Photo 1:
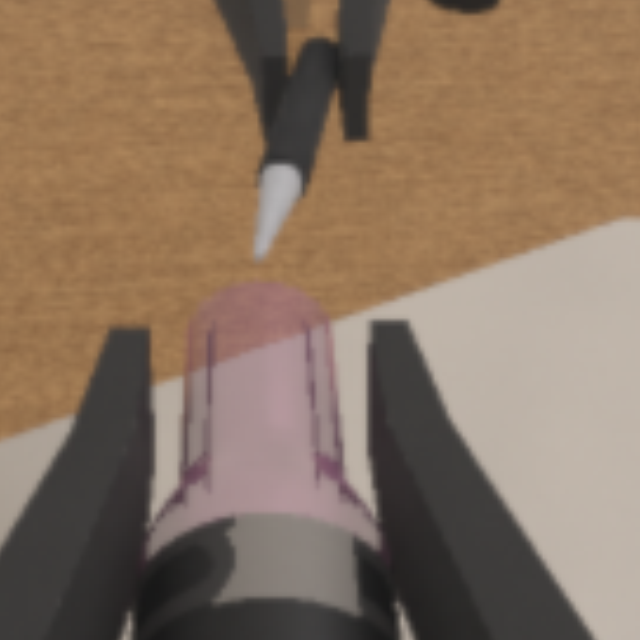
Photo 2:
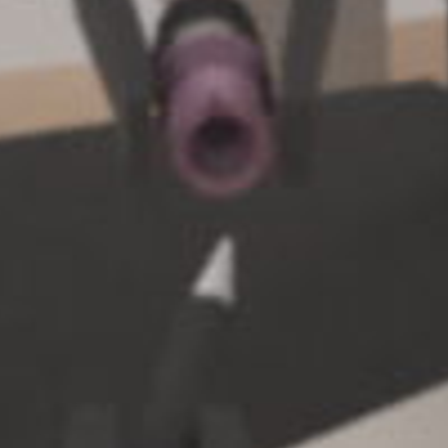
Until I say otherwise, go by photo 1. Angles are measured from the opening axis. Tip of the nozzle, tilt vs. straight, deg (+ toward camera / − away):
6°
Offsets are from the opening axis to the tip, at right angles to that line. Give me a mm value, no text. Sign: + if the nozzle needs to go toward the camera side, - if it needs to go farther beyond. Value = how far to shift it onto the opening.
8
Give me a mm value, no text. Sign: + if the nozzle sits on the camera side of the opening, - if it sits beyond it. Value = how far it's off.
-8
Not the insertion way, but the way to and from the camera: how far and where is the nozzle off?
8 mm too far from the camera
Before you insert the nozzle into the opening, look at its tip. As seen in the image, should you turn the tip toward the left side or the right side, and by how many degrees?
The right side, 10 degrees
